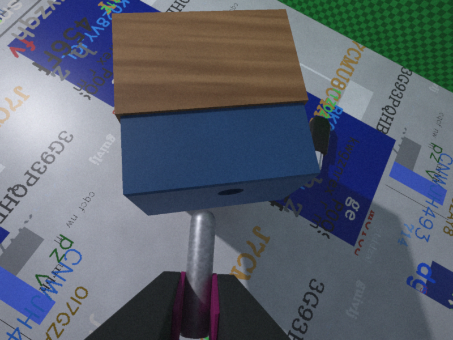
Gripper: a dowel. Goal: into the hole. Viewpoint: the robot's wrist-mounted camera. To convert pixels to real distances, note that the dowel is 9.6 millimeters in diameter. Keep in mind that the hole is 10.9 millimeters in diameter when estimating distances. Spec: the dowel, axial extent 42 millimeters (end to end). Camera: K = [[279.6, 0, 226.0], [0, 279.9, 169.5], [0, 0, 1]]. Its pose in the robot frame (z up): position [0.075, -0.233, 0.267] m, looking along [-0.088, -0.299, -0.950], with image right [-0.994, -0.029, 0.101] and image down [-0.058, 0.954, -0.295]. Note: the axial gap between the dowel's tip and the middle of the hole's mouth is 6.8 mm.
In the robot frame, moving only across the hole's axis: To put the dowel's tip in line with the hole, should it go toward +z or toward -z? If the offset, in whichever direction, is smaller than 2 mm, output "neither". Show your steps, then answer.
Move to the right ≈ 11.3 mm, along [-0.98, -0.17, 0.10]
Move away from the viewer ≈ 6.6 mm, along [-0.09, -0.02, -1.00]
z: 11.3 × 0.1 + 6.6 × -1.0 = -5.5 mm
=> -z

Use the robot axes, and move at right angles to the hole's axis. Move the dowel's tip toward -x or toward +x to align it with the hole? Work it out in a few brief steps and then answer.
Move to the right ≈ 11.3 mm, along [-0.98, -0.17, 0.10]
Move away from the viewer ≈ 6.6 mm, along [-0.09, -0.02, -1.00]
x: 11.3 × -0.98 + 6.6 × -0.09 = -11.7 mm
=> -x

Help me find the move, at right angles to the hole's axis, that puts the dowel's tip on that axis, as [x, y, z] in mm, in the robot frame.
[-11.7, -2.0, -5.5]

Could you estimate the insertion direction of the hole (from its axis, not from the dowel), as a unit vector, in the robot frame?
[0.17, -0.99, 0.00]

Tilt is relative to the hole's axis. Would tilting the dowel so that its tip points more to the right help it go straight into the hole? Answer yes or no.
no

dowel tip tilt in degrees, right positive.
11

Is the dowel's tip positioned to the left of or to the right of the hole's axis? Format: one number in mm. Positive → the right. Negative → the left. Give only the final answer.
-11.3

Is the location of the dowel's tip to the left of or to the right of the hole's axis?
Left

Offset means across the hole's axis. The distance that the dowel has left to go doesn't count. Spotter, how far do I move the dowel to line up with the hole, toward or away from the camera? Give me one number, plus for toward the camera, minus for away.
-6.6 mm

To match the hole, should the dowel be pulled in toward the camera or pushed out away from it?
Pushed out

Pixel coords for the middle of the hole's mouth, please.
(230, 192)

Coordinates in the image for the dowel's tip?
(204, 209)

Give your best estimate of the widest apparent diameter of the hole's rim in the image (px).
26

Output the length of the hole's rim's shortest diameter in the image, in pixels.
5

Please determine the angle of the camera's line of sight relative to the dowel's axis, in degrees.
81

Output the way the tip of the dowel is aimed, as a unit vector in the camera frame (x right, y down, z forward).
[0.05, -0.95, 0.30]

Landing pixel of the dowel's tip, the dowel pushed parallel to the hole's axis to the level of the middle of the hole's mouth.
(202, 192)

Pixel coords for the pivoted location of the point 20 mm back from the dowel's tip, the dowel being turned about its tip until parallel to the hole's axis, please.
(210, 264)
